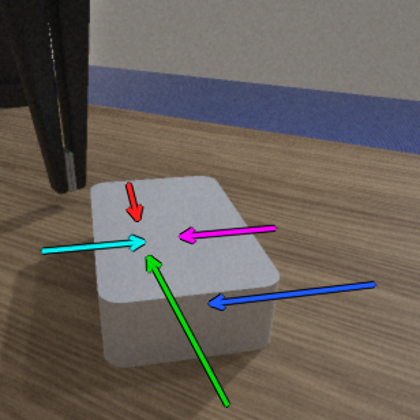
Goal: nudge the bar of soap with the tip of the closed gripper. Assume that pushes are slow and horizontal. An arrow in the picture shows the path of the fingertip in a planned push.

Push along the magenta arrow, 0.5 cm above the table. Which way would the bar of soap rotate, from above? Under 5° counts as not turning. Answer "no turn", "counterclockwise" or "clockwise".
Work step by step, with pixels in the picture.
The push goes from [274, 228] to [181, 236].
In the picture, it goes mostly left.
The center of mass is at [169, 253]. Projected to the push's height, it's at [169, 270].
The push's line passes above the center of mass.
Pushing left, above the center of mass, turns it counterclockwise.
Answer: counterclockwise
